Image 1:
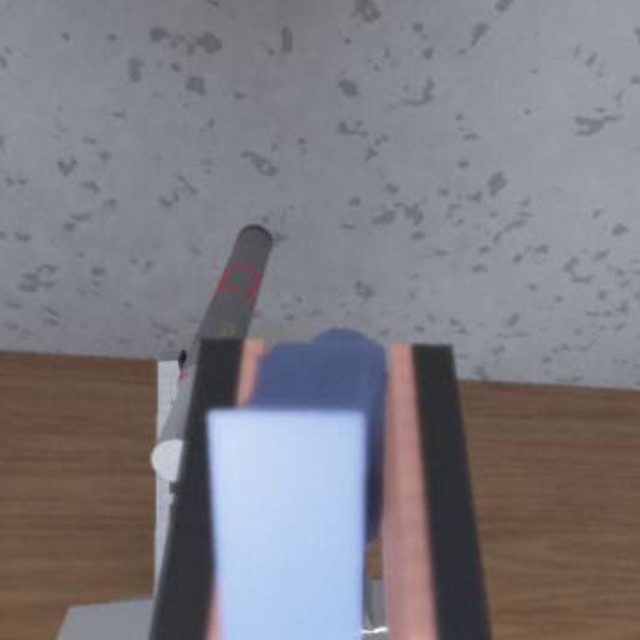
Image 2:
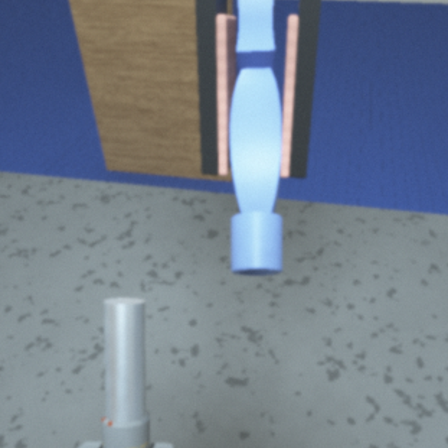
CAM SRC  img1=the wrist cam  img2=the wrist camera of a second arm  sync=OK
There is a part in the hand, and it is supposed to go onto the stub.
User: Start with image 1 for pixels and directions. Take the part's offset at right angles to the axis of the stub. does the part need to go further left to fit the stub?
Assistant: yes
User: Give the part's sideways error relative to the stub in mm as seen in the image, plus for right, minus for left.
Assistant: +22 mm
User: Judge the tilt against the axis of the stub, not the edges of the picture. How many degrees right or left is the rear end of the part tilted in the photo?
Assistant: 6° left.
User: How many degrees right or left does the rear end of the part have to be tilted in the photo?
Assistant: 6° right.
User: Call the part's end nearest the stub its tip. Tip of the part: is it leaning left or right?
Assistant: Right.
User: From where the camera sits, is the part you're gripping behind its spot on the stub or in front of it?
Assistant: In front
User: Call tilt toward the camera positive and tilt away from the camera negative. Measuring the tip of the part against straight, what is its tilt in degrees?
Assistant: -13°
